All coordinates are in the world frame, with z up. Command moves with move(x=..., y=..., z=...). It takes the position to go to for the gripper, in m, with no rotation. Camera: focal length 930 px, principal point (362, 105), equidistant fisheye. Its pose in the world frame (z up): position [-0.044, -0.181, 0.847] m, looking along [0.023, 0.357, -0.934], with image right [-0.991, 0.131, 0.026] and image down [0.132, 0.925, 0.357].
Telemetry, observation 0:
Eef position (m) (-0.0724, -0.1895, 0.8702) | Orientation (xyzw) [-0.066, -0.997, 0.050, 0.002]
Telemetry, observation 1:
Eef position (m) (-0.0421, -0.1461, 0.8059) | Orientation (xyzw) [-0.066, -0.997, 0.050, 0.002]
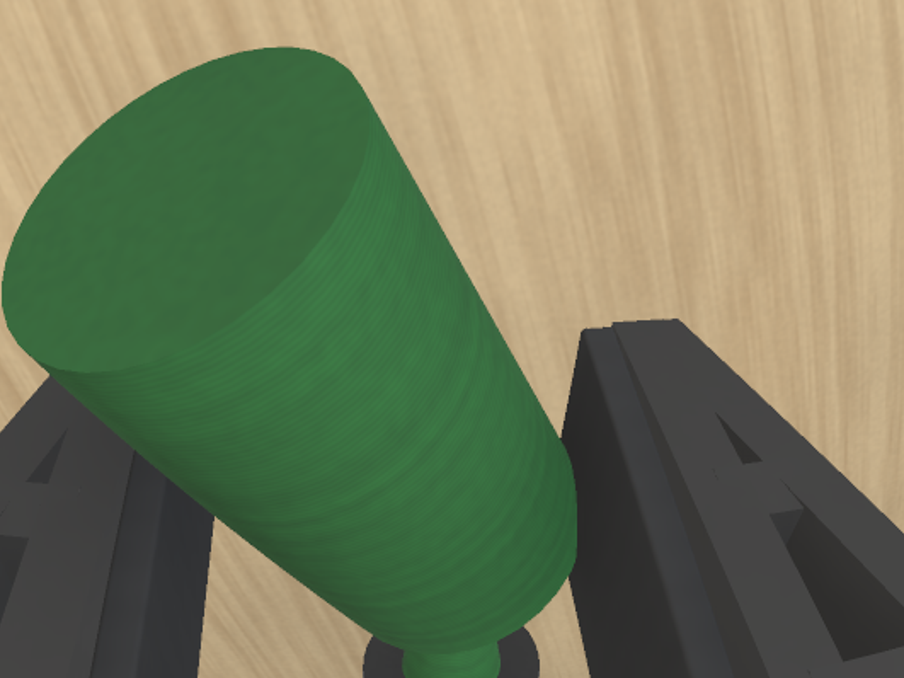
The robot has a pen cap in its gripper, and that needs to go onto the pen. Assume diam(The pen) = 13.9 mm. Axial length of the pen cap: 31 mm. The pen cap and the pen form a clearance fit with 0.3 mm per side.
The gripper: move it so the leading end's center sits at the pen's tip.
move(x=-0.0417, y=-0.1409, z=0.8057)

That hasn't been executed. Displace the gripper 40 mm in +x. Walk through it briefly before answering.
Now at (-0.0421, -0.1461, 0.8059)
Move by (0.0400, 0.0000, 0.0000)
x: -0.0421 + 0.0400 = -0.0021
y: -0.1461 + 0.0000 = -0.1461
z: 0.8059 + 0.0000 = 0.8059
Answer: move(x=-0.0021, y=-0.1461, z=0.8059)

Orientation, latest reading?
[-0.066, -0.997, 0.050, 0.002]
